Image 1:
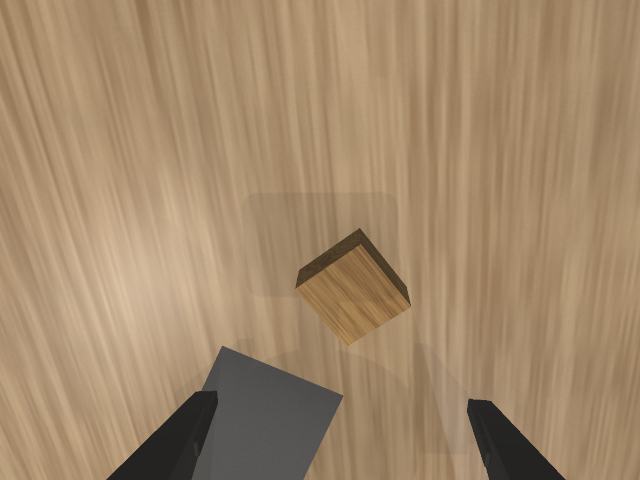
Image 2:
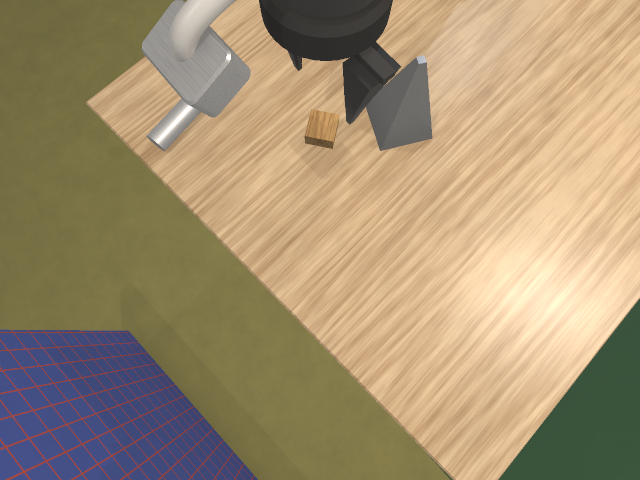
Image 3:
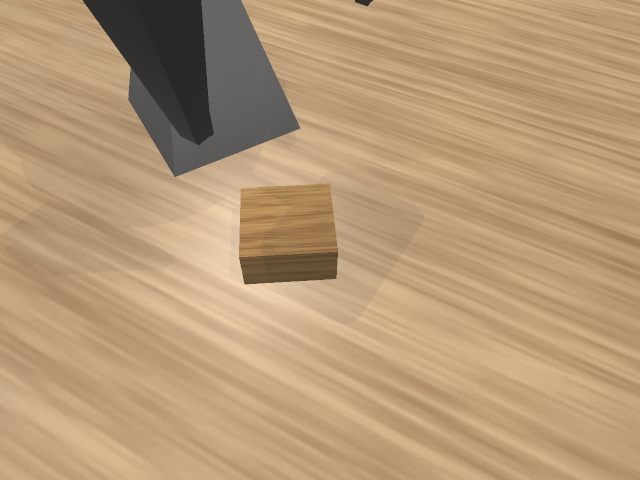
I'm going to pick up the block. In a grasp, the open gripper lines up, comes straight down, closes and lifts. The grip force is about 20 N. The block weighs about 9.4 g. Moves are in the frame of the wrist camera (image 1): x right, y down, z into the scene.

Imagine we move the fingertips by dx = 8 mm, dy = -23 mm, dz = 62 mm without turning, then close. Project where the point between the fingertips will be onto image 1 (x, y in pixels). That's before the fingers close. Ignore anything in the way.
(356, 289)

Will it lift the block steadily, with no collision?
Yes.

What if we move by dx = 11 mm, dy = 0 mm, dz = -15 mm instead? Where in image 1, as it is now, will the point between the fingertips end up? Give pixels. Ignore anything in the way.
(389, 421)

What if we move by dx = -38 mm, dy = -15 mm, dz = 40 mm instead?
(224, 317)
